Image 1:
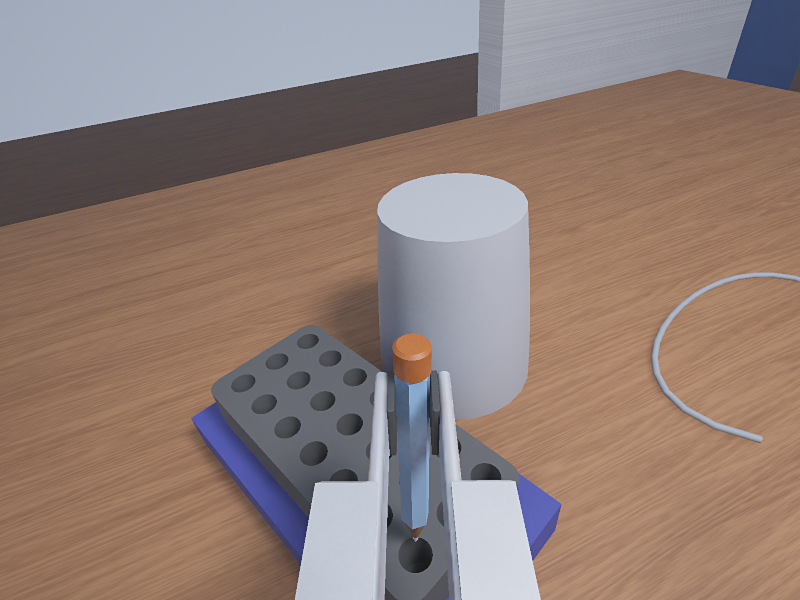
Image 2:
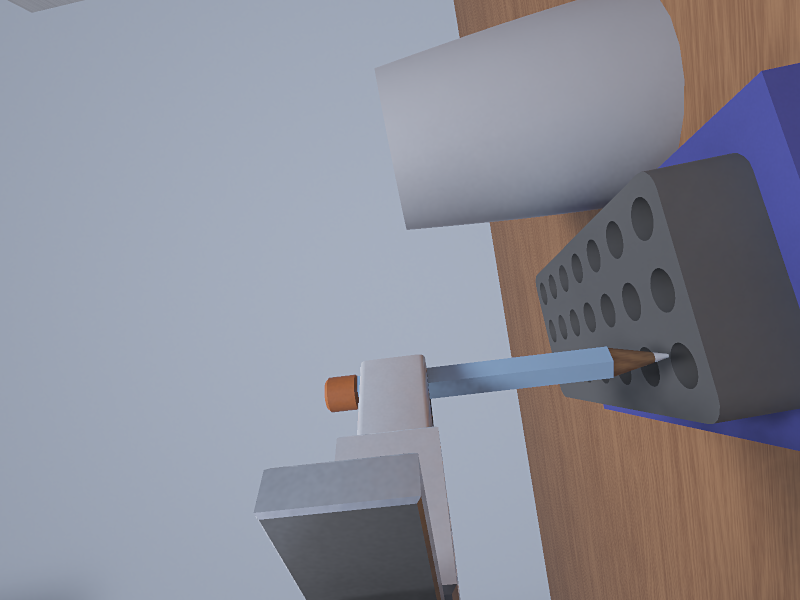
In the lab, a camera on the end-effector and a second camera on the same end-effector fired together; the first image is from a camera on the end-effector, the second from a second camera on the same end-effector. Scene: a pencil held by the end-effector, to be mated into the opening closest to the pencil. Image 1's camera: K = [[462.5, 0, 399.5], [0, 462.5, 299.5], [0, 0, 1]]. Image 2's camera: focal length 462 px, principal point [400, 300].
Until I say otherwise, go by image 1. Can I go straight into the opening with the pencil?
No. Tilt the pencil's tail end 3° left, pivoting on its leading end. Move the pencil 4 mm towards the camera. Then slide it straight in.
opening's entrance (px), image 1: [415, 554]
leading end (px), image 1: [415, 539]
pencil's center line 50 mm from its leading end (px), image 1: [414, 460]
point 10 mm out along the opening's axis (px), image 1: [413, 542]
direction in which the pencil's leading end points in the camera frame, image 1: [0.03, 0.81, 0.58]
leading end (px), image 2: [667, 355]
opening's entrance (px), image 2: [683, 365]
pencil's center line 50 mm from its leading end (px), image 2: [494, 375]
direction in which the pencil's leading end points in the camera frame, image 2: [0.99, -0.13, -0.05]
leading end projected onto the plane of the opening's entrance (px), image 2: [675, 354]
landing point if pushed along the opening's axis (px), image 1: [416, 542]
